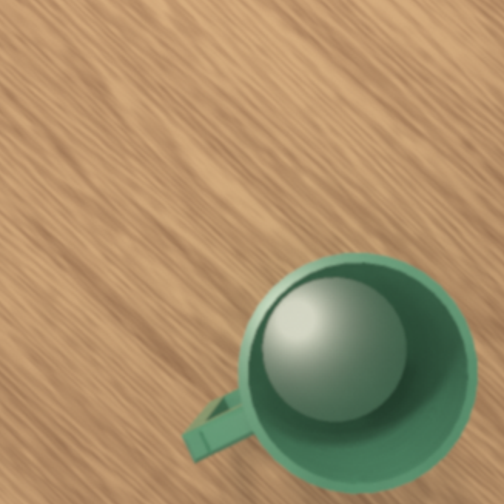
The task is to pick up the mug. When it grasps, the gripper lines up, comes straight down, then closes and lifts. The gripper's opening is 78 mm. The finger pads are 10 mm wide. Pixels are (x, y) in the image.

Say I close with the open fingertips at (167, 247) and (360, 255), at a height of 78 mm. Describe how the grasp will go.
A finger hits the mug on the way in.
